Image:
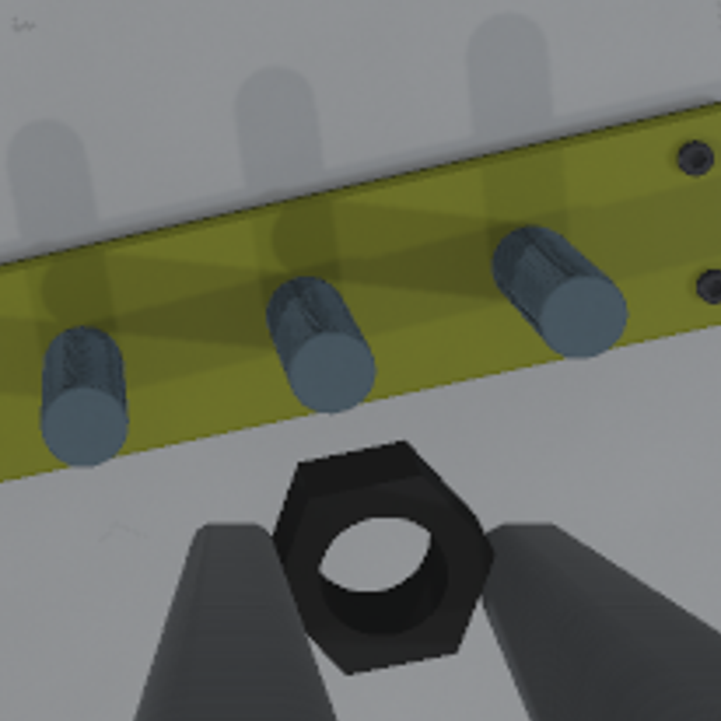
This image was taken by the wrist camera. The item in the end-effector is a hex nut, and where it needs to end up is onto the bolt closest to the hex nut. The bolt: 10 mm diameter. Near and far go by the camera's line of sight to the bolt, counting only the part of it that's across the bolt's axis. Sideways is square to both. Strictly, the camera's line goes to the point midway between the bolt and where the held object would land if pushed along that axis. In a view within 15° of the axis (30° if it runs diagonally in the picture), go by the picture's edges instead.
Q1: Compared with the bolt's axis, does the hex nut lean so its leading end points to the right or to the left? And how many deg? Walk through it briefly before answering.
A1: Leading end at [368, 535]
10 mm back along its center line: [386, 584]
If it were straight, that would be at [388, 585]
The difference has a component of 2.0 px to the left
At about 12.48 px/mm, that's 2.0 / 12.48 = 0.2 mm
Its tail end leans asin(0.2 / 10) = 1° that way, so its leading end points to the right
=> right, 1°
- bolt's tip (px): [332, 372]
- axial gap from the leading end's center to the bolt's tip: 44.0 mm
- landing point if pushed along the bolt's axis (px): [304, 376]
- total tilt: 1°
